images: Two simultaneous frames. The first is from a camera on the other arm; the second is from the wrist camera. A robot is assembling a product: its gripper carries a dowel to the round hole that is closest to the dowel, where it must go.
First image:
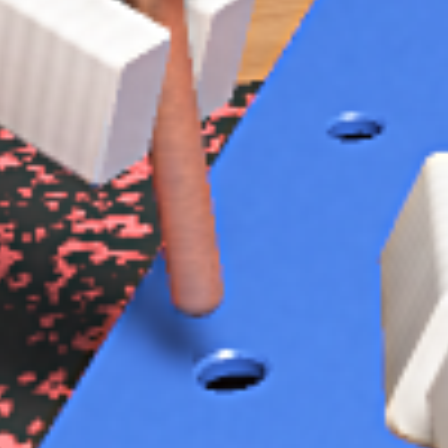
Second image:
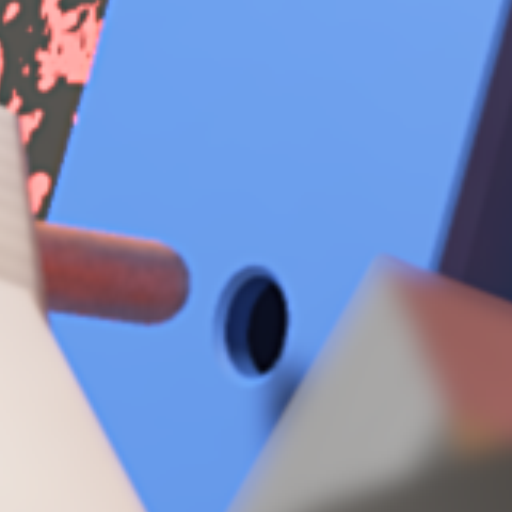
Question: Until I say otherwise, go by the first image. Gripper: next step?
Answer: Move the dowel 2 mm to the right and 1 mm away from the viewer. Then push it straight in.

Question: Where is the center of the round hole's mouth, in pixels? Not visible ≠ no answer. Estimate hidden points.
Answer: (231, 370)

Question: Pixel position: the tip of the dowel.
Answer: (200, 313)

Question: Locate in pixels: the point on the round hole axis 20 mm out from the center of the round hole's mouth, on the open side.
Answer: (211, 203)

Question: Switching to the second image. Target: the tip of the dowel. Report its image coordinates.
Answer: (181, 288)

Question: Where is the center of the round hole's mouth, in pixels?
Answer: (249, 325)

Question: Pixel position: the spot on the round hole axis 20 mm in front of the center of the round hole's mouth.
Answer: (12, 286)

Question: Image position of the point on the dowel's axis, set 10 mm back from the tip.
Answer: (60, 269)

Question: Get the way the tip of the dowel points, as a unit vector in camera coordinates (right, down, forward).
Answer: [0.80, 0.24, 0.54]

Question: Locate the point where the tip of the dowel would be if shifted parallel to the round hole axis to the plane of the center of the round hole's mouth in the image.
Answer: (274, 303)

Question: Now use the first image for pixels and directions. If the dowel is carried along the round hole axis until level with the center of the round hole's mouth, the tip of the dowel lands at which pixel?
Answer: (208, 380)

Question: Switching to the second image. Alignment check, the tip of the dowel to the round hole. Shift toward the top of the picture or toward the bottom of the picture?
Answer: Down

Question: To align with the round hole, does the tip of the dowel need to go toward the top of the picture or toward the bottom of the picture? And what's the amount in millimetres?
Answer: 2 mm down

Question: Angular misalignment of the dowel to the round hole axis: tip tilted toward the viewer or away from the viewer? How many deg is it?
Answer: 1° away

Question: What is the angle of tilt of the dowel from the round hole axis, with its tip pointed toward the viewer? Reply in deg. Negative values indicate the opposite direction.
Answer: -1
